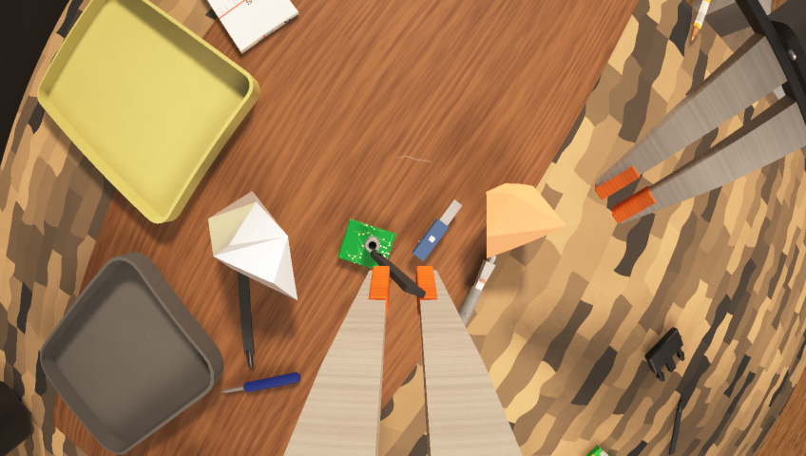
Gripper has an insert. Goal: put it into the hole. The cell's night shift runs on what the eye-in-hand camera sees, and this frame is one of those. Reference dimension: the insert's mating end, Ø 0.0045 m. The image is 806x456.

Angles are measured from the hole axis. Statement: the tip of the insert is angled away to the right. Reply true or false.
false

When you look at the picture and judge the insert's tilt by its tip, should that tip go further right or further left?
The tip should go further right.

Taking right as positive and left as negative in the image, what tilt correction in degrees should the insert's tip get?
10°

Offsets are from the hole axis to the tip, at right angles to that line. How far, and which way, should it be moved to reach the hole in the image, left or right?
1 mm left

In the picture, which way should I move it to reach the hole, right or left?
left
